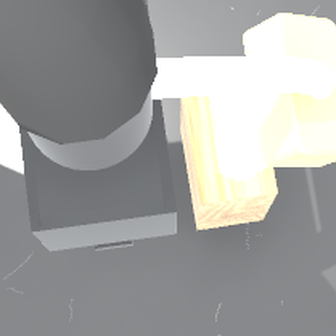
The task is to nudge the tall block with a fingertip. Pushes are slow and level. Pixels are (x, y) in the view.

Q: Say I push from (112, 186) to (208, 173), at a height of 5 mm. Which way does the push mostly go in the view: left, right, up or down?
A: right

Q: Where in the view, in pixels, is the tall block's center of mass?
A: (224, 157)

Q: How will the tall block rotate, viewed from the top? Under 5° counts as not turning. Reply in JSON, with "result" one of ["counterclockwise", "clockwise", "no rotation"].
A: {"result": "no rotation"}
